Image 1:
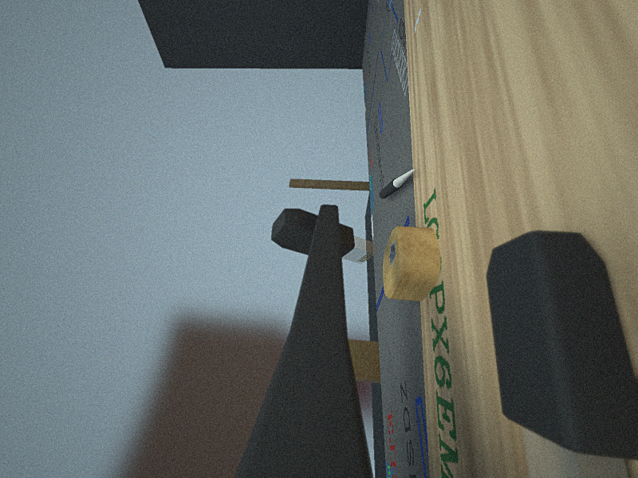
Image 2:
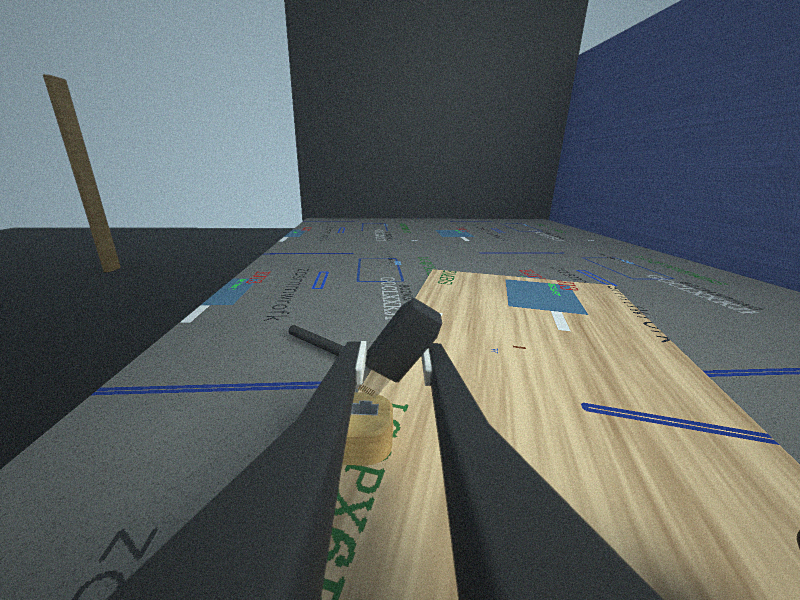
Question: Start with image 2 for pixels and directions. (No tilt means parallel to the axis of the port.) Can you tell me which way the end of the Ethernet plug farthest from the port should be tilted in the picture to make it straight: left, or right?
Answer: Left
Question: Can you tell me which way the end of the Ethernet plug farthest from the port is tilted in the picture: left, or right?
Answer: Right
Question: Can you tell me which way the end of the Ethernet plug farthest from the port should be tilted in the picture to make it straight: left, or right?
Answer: Left
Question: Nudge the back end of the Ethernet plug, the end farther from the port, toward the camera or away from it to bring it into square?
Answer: Away from it
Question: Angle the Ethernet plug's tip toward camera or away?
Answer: toward
